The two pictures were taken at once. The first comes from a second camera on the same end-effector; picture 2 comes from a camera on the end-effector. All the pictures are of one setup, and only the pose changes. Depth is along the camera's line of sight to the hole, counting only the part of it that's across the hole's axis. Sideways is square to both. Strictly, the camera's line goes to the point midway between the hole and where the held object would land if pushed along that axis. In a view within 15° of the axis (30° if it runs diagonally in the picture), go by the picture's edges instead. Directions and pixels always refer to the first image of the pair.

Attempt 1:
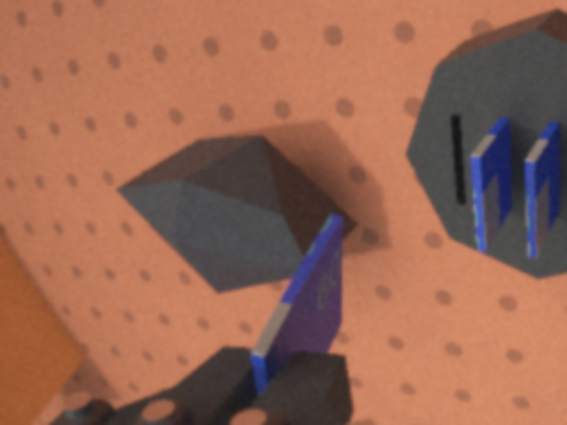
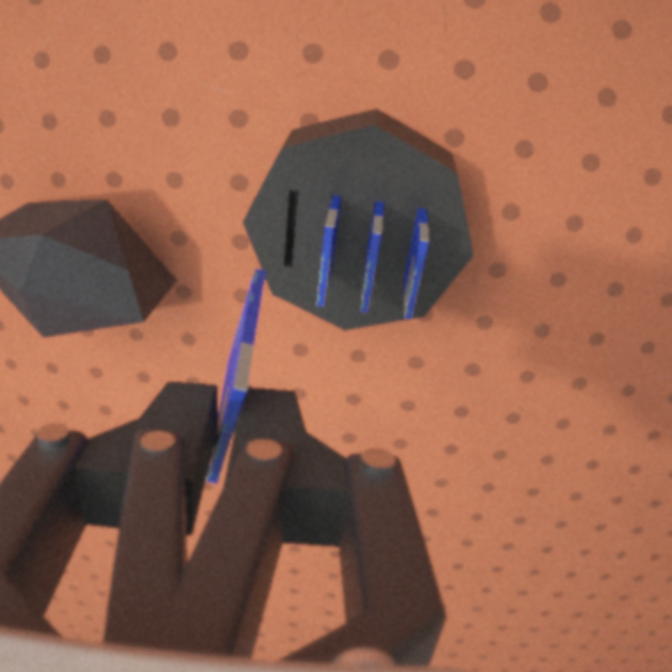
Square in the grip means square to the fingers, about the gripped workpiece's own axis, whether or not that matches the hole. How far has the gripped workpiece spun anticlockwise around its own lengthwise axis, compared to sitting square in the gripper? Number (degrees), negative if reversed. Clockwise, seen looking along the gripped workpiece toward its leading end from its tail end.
-12

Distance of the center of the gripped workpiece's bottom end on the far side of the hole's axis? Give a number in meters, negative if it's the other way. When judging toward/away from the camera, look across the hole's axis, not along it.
-0.007

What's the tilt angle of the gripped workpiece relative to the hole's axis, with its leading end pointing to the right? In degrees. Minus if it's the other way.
-6

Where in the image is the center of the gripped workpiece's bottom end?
(336, 271)

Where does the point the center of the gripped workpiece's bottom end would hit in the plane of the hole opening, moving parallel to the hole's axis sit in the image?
(454, 125)

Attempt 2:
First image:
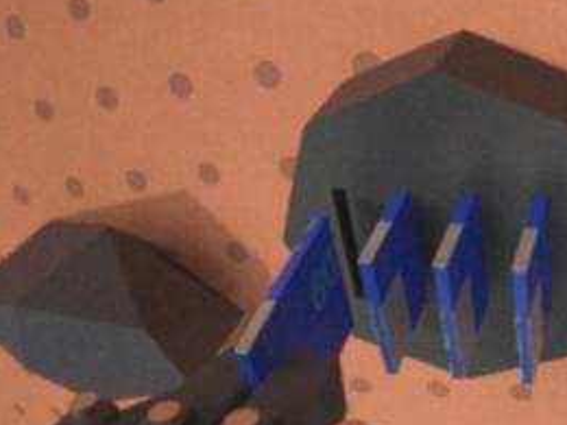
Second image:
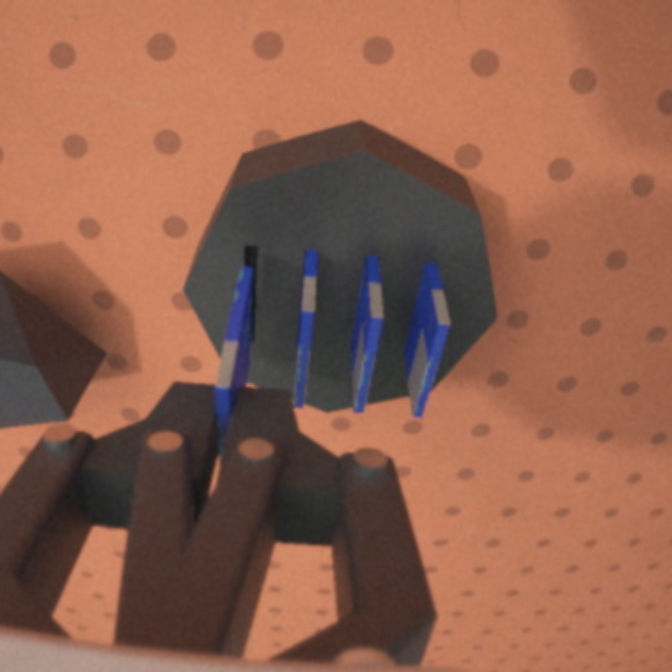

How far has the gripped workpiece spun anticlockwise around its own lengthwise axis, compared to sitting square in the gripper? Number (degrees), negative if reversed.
0

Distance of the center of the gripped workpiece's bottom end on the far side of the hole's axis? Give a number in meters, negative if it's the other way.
0.000

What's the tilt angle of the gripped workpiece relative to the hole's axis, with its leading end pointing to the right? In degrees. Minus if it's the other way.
0

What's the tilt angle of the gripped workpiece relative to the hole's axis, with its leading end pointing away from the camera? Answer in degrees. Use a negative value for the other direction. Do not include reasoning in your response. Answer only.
0

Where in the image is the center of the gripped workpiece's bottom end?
(336, 271)

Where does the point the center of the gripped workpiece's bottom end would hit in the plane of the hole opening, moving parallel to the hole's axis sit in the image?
(350, 246)

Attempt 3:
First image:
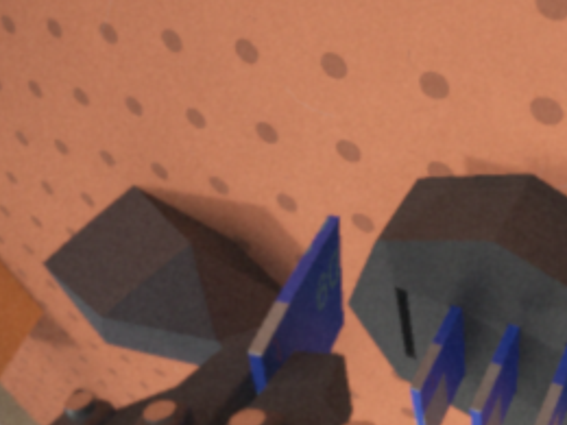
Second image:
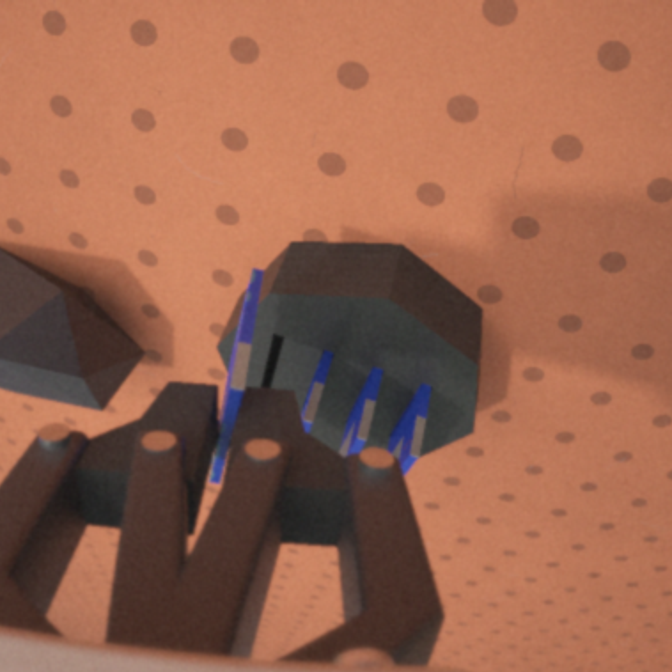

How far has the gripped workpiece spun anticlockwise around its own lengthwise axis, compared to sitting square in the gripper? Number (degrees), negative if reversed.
-10

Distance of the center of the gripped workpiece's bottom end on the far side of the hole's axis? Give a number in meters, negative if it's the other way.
-0.021

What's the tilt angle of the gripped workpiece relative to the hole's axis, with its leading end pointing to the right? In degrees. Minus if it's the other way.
-4

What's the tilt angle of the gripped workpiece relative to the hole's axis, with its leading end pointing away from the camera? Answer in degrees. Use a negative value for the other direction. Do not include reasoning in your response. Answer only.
15

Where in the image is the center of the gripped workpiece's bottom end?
(336, 271)

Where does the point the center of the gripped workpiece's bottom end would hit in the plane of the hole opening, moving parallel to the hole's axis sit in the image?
(363, 230)

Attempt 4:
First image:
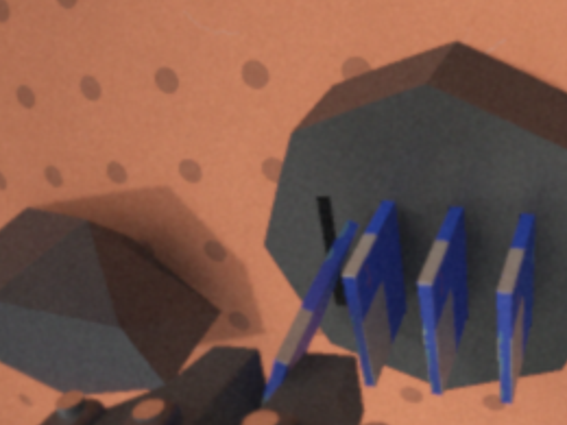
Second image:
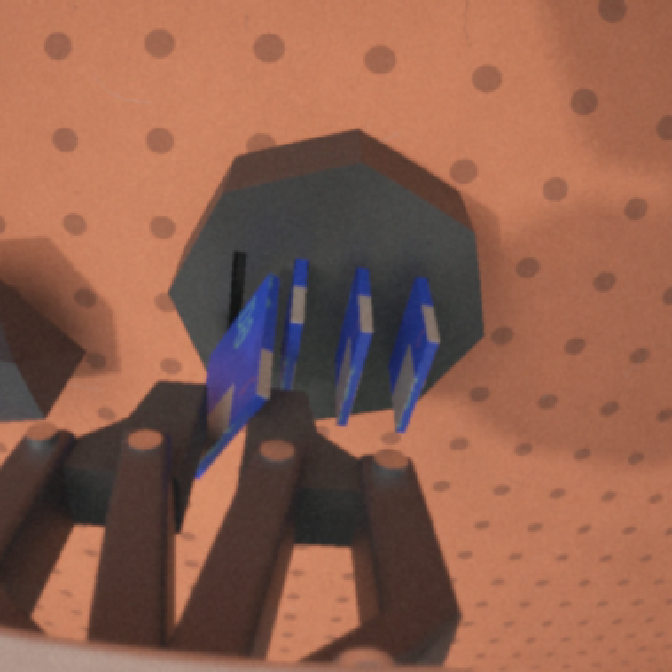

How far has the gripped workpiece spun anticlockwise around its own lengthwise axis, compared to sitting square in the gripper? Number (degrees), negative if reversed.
-29

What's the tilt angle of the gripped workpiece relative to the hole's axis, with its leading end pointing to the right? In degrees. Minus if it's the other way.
-1

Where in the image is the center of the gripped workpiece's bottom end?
(334, 271)

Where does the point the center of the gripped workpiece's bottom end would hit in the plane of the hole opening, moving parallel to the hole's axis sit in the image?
(342, 255)

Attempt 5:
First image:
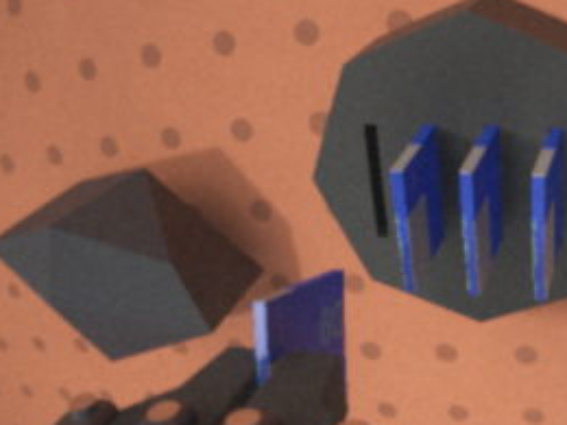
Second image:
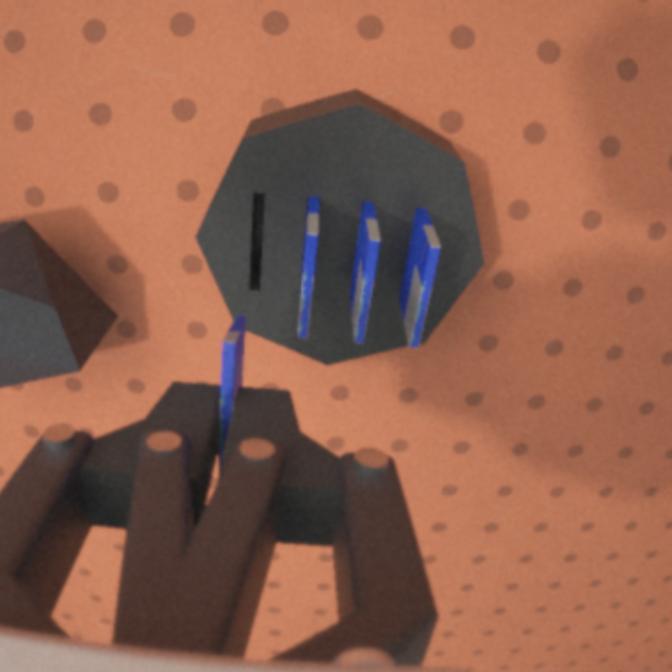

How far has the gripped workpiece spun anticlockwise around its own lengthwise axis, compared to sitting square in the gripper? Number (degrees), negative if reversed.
1

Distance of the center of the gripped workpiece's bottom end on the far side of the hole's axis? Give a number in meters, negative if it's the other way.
0.015

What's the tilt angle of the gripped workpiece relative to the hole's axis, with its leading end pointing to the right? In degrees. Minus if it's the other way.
13

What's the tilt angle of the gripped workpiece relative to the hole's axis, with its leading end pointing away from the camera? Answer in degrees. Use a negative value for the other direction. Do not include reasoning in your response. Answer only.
21

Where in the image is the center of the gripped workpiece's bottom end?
(340, 334)

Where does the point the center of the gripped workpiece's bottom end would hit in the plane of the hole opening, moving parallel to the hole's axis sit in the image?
(382, 260)
